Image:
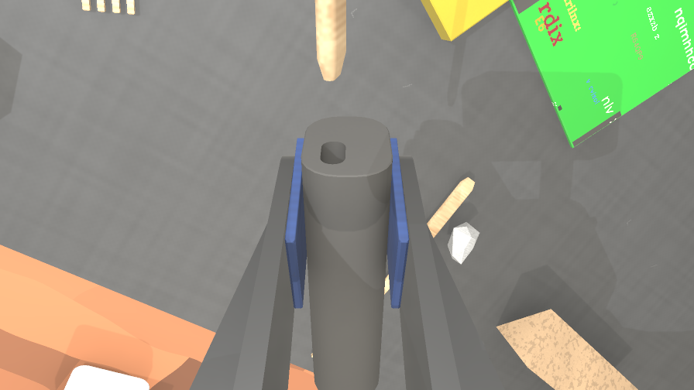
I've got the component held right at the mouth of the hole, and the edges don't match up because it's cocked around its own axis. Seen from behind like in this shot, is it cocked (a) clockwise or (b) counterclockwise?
a
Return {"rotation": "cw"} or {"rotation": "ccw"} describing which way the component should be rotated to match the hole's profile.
{"rotation": "ccw"}
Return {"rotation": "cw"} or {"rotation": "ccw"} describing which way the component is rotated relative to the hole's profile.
{"rotation": "cw"}
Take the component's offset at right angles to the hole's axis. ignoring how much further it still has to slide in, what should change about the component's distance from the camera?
make it farther
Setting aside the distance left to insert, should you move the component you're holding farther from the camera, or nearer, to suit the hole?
Farther
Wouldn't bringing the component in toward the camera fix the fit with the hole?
No
